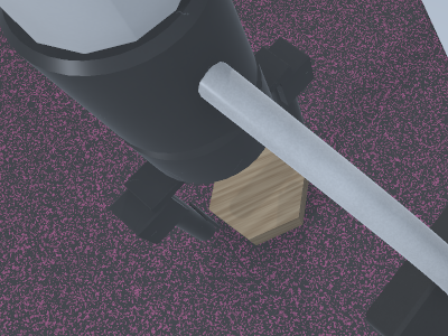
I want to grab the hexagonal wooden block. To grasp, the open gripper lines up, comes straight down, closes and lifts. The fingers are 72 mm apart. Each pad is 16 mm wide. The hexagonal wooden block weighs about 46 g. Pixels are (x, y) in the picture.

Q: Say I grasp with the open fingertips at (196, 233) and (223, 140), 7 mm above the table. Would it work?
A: No.
